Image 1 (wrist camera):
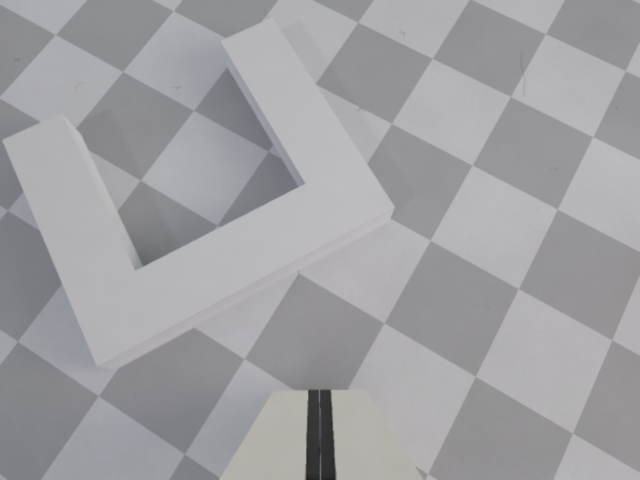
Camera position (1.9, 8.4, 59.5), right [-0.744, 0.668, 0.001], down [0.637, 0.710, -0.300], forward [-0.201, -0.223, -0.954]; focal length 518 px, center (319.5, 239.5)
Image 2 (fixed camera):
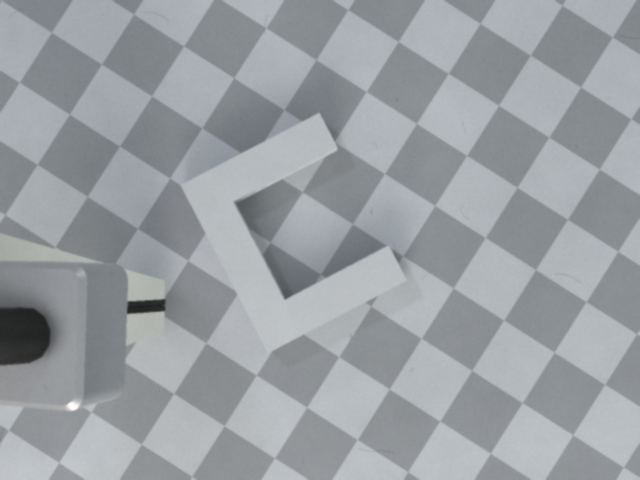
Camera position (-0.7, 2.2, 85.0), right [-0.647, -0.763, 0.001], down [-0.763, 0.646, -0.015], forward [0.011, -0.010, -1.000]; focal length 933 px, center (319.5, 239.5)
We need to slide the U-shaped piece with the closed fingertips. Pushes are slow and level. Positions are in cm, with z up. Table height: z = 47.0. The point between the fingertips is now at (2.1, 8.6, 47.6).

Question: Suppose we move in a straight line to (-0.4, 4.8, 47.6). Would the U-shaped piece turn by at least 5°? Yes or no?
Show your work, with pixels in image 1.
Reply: The push goes from (319, 421) to (292, 222).
In image 1, it goes mostly up.
The center of mass is at (209, 201).
The push's line passes right of the center of mass.
Pushing up, right of the center of mass, turns it counterclockwise.
Answer: Yes
